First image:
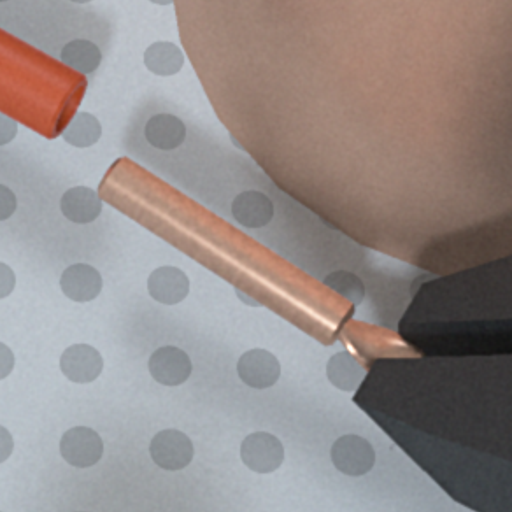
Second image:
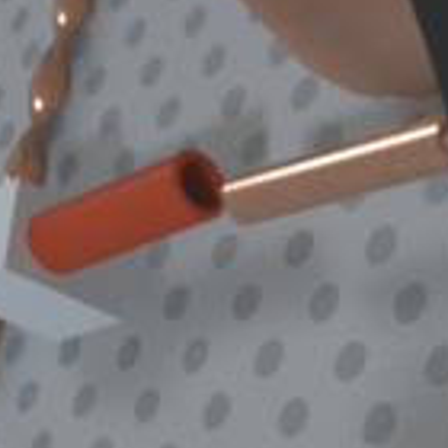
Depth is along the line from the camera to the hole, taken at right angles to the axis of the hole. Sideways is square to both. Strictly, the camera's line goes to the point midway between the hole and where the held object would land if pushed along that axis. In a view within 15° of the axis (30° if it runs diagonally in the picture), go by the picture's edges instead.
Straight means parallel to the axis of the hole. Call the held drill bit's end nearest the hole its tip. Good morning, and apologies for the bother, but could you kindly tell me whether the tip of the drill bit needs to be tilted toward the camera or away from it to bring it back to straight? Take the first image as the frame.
Away
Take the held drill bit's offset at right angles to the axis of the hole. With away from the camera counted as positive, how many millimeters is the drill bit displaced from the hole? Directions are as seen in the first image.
-3 mm
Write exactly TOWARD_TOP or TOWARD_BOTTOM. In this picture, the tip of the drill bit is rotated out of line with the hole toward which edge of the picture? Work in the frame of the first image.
TOWARD_TOP
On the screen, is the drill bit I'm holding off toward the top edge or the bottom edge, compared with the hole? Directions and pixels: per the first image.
bottom
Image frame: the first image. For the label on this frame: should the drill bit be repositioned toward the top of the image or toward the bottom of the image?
Top
